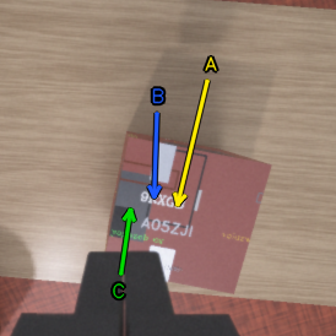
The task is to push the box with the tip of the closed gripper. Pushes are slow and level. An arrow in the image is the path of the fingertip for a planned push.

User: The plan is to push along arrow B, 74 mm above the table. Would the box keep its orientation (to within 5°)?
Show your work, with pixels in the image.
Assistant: The push goes from [156, 113] to [154, 196].
In the image, it goes mostly down.
The center of mass is at [171, 199]. Projected to the push's height, it's at [180, 212].
The push's line passes left of the center of mass.
Pushing down, left of the center of mass, turns it counterclockwise.
Answer: No.
